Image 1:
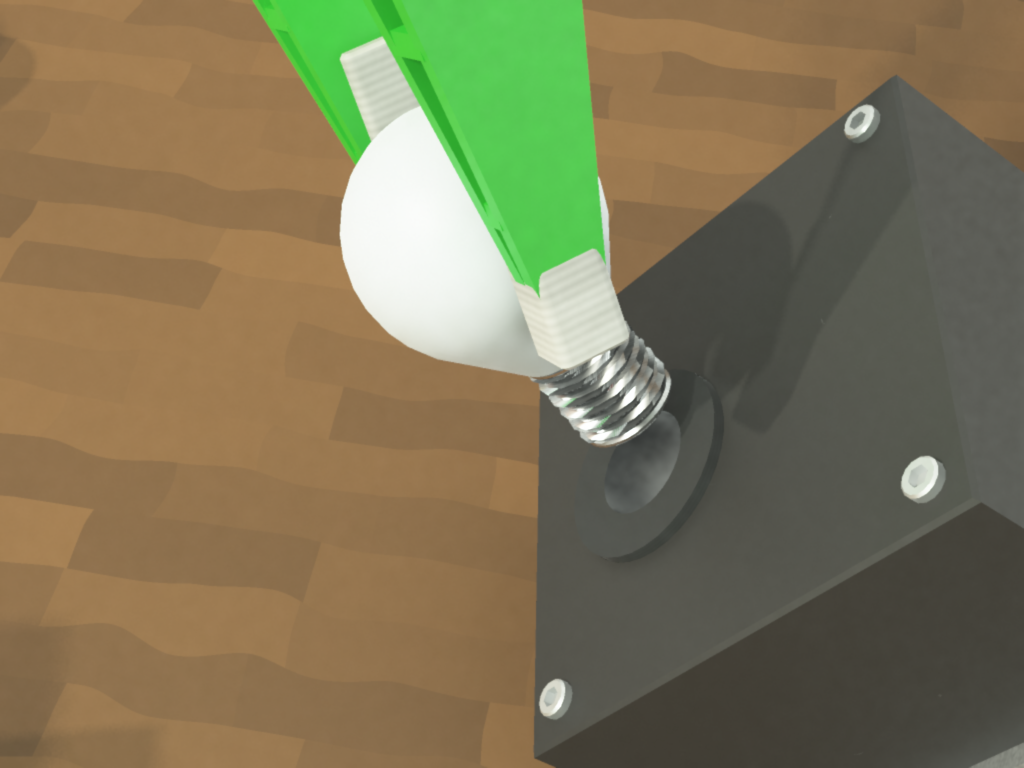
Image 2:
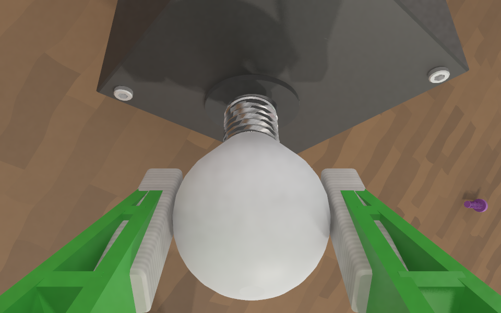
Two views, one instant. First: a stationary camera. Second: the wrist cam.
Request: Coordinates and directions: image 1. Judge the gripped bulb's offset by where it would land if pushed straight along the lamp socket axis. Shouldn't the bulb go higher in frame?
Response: No

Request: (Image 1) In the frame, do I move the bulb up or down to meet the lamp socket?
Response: down

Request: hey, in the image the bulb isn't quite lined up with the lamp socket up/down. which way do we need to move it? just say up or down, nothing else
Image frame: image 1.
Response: down

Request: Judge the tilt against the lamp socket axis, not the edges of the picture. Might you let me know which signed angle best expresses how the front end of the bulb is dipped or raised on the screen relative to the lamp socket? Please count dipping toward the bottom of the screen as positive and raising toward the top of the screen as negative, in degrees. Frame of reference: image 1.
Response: +17°

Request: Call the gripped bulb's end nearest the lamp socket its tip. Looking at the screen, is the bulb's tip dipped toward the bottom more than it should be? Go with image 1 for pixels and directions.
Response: Yes
